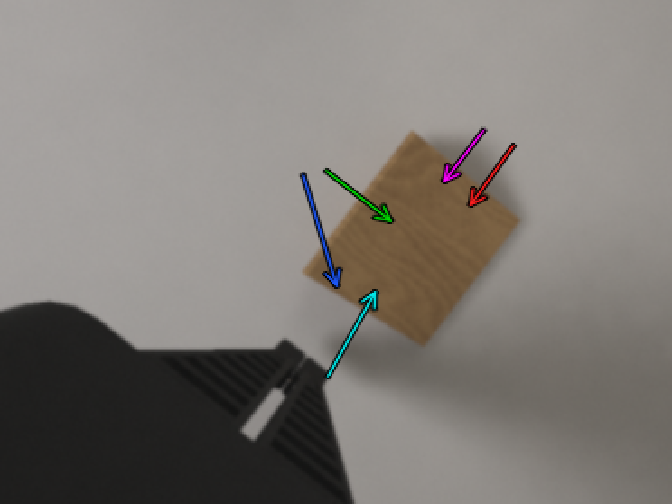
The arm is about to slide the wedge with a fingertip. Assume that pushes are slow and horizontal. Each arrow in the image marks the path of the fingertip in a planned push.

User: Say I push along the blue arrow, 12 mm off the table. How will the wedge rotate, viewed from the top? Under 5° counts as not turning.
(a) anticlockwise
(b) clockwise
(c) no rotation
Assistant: a
